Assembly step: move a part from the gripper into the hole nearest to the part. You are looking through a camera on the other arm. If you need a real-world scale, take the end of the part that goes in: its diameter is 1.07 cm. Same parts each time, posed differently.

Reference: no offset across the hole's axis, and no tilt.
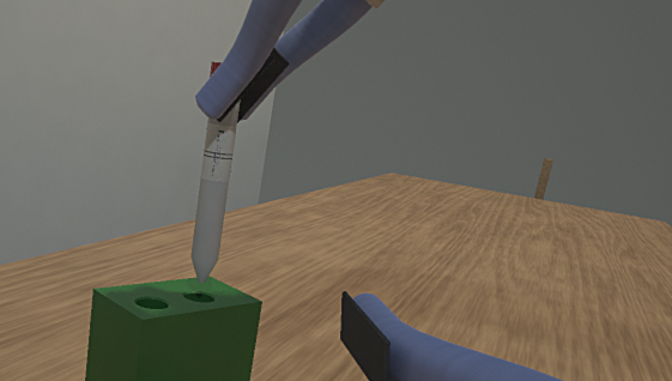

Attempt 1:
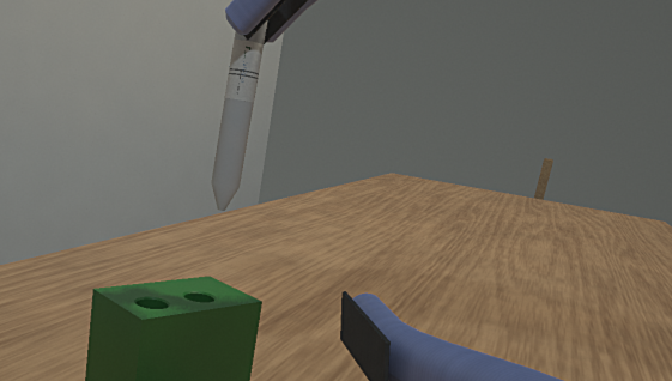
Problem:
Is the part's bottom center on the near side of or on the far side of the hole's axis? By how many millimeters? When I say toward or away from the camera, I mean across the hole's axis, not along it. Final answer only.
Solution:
2.3 mm to the near side

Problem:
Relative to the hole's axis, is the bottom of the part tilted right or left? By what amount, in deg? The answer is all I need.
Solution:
2 deg left

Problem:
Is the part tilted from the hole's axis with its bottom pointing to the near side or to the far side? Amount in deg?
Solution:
3 deg to the near side
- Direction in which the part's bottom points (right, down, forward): [-0.16, 0.97, 0.20]

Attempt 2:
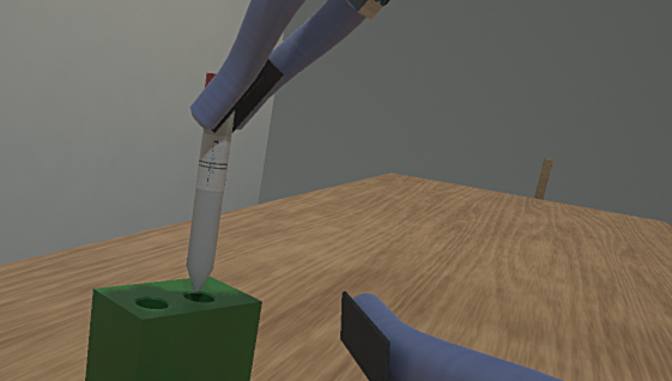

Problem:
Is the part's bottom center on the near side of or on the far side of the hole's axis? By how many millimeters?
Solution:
0.8 mm to the far side

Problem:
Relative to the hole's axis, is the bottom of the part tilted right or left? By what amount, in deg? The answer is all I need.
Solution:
0 deg

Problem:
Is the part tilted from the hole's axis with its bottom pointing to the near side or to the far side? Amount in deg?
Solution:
0 deg
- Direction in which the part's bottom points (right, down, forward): [-0.13, 0.96, 0.25]

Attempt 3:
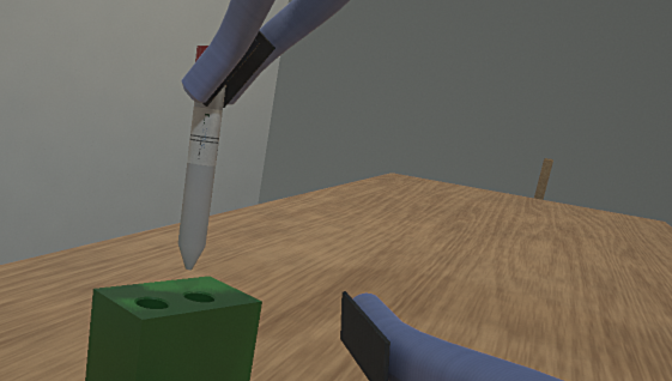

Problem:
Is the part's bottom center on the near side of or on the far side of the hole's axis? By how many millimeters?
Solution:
1.5 mm to the near side

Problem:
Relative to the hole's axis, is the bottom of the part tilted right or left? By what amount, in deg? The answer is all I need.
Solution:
0 deg

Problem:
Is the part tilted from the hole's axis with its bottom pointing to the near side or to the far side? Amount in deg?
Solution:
3 deg to the near side
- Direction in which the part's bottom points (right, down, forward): [-0.13, 0.97, 0.20]
